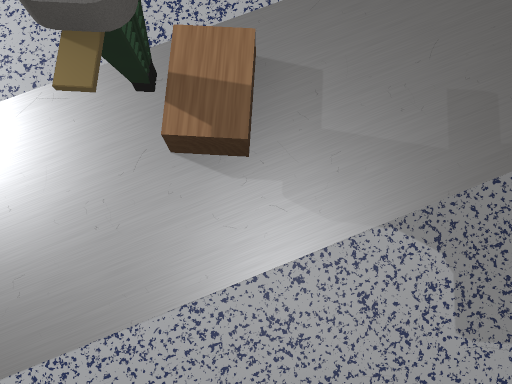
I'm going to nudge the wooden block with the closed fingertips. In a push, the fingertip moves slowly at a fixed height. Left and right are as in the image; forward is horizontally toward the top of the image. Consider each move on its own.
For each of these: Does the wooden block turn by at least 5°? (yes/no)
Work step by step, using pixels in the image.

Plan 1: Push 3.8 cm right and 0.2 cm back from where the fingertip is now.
Center of mass: [212, 92]
Path: [146, 81] to [195, 84]
Looking along the push, its line passes 0.1 cm right of the center of mass.
That leaves almost no lever to turn it.
Answer: no

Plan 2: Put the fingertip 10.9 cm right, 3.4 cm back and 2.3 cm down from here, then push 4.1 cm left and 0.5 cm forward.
Center of mass: [212, 92]
Path: [286, 133] to [234, 128]
Looking along the push, its line passes 2.5 cm left of the center of mass.
Pushing on the left turns it clockwise.
Answer: yes

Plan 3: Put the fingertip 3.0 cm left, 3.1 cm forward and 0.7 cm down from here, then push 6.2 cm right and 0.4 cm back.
Center of mass: [212, 92]
Path: [112, 50] to [190, 54]
Looking along the push, its line passes 2.9 cm left of the center of mass.
Pushing on the left turns it clockwise.
Answer: yes
